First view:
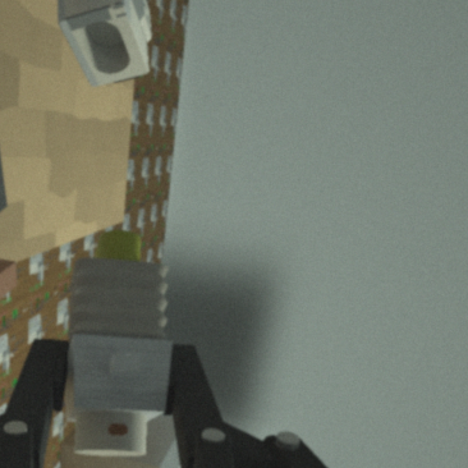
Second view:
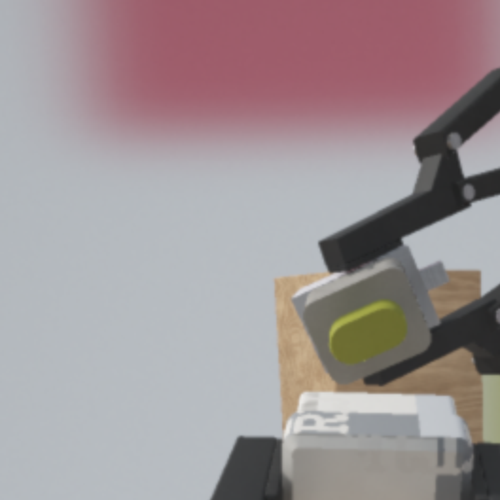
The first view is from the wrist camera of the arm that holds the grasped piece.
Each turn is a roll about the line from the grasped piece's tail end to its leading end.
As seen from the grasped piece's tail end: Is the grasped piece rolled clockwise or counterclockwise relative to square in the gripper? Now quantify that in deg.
6 degrees clockwise
